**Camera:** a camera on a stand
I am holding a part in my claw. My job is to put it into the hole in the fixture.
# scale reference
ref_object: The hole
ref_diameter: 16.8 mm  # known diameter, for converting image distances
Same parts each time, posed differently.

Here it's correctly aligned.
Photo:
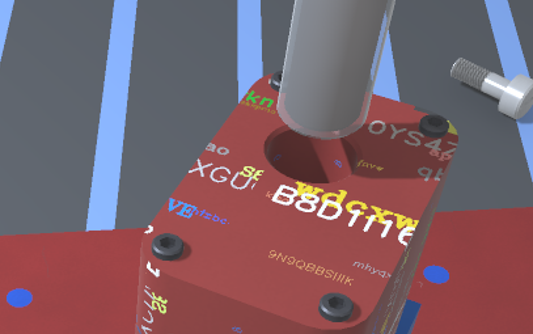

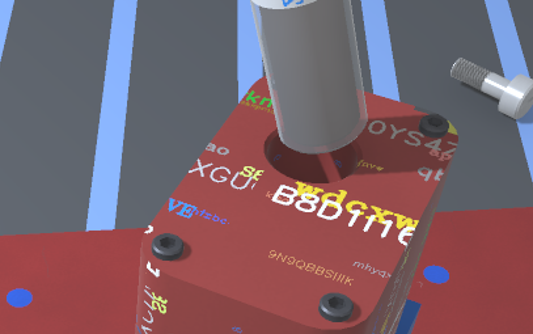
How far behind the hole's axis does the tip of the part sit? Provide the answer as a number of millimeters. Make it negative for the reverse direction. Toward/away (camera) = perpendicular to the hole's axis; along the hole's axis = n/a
+1.5

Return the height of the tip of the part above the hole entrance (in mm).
4.4 mm

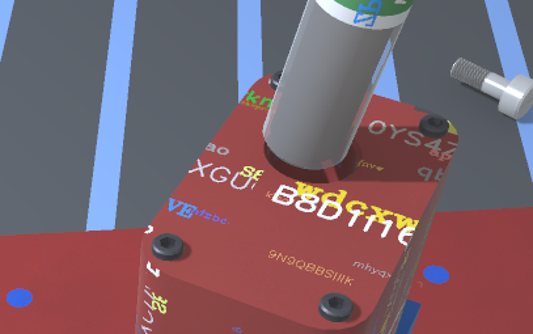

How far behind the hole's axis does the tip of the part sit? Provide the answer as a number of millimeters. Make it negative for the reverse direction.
-1.0

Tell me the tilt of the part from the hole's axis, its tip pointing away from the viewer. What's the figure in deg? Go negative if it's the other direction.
0

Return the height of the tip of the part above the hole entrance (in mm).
2.4 mm
